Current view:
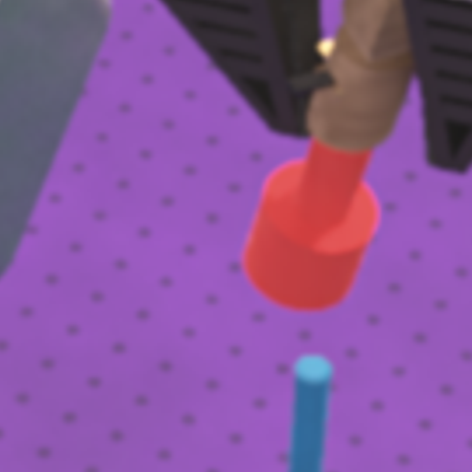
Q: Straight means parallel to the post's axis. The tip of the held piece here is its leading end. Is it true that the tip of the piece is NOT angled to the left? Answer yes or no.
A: no

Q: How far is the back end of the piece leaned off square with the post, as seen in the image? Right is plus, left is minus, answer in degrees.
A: 10°

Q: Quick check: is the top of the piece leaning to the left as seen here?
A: No.

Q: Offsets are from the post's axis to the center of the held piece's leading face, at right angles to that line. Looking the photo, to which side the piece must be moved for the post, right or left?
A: Right

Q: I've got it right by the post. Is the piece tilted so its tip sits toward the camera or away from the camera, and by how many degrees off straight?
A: Tip away from the camera, 4°

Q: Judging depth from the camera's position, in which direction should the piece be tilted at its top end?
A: Away from the camera's position

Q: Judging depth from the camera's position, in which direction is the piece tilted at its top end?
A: Toward the camera's position
